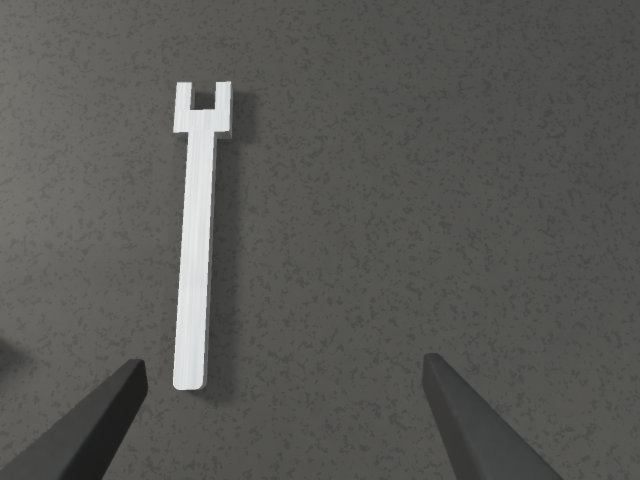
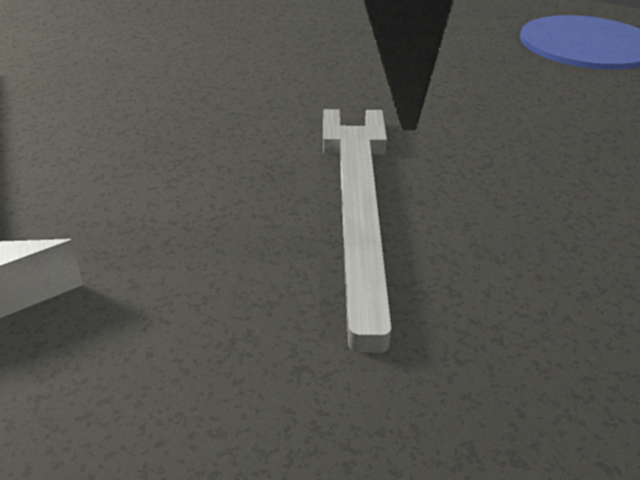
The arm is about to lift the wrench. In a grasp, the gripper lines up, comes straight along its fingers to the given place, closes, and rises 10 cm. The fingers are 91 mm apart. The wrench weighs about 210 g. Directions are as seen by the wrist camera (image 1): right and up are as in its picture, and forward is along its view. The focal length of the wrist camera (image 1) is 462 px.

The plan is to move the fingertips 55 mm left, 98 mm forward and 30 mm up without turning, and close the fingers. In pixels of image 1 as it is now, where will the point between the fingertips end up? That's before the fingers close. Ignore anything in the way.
(196, 264)

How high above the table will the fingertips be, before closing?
8 mm

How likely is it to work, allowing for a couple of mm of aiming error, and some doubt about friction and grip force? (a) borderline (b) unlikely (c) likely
c
